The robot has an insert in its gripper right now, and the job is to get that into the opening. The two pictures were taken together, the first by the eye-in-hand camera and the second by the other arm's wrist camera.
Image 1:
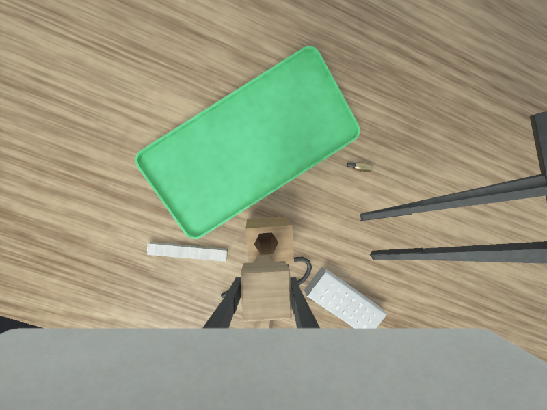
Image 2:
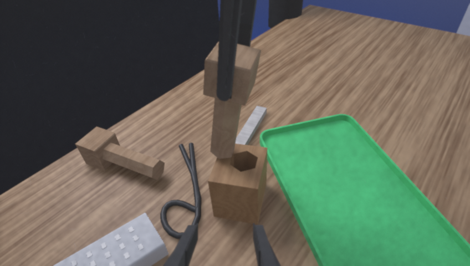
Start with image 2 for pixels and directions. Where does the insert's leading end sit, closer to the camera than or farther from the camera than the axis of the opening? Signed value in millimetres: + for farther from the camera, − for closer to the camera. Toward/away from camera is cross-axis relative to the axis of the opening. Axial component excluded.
11
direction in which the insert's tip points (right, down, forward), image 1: [-0.07, 0.04, 1.00]
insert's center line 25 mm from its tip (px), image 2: [224, 130]
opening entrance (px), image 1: [266, 243]
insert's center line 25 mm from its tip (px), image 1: [263, 270]
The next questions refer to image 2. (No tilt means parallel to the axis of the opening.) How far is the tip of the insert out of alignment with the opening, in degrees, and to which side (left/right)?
9 degrees, left
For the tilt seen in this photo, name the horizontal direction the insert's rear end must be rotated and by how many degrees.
Left, 9°
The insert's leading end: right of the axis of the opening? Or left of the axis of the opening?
left
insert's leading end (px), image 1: [263, 264]
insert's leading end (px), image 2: [222, 150]
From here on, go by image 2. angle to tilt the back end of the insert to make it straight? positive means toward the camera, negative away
-3°
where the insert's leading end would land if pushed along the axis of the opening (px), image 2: [222, 153]
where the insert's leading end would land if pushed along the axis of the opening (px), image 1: [262, 262]
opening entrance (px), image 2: [244, 160]
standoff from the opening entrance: 5 mm
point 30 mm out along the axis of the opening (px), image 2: [242, 135]
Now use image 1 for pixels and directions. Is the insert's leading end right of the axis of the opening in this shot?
no
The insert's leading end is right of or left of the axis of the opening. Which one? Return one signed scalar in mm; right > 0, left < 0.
-6
